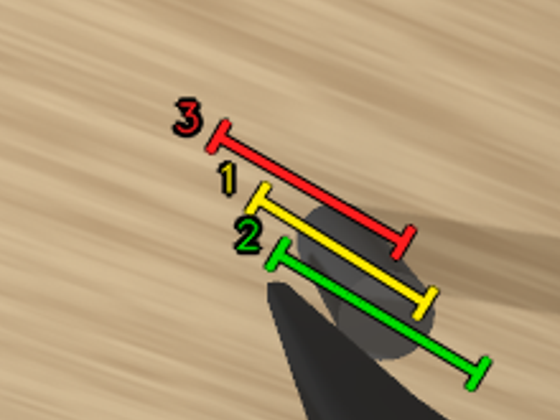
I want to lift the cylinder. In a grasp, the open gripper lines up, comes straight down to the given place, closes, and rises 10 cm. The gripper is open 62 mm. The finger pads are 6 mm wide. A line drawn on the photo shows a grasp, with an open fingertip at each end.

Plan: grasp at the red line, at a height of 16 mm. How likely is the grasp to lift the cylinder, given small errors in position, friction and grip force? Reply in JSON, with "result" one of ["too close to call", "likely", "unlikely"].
{"result": "unlikely"}
